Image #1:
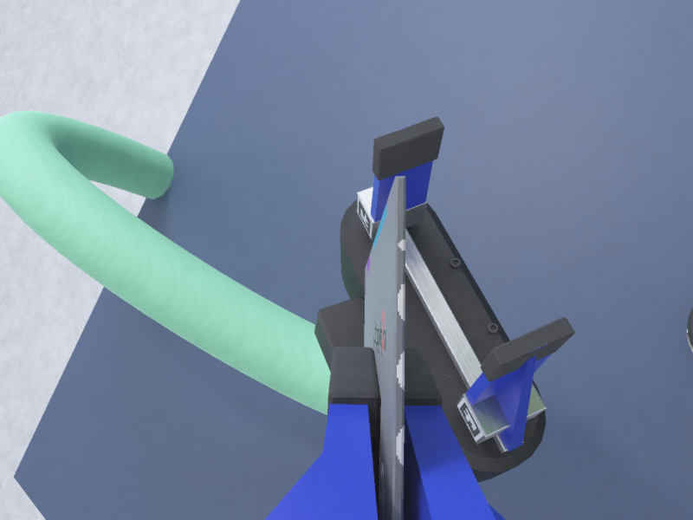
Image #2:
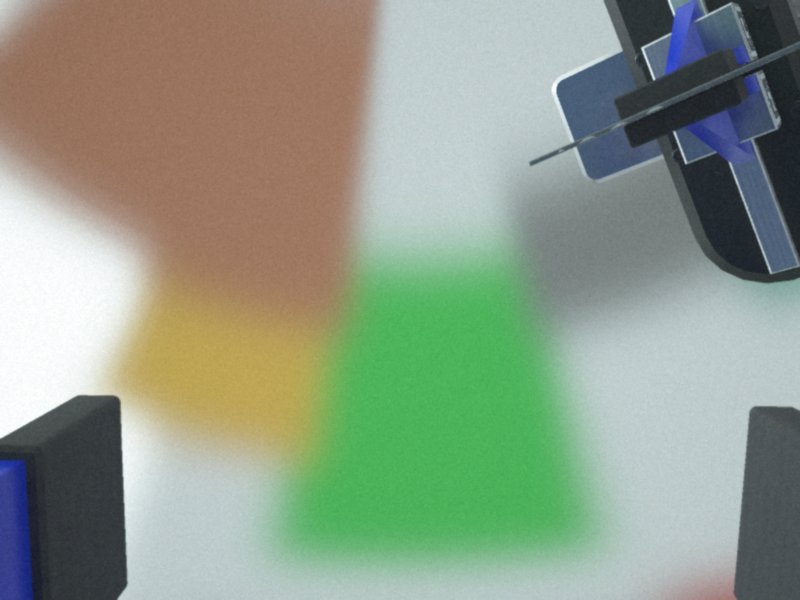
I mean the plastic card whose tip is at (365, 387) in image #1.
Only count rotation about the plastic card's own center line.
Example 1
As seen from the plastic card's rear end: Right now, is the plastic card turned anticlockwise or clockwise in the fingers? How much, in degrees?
0 degrees
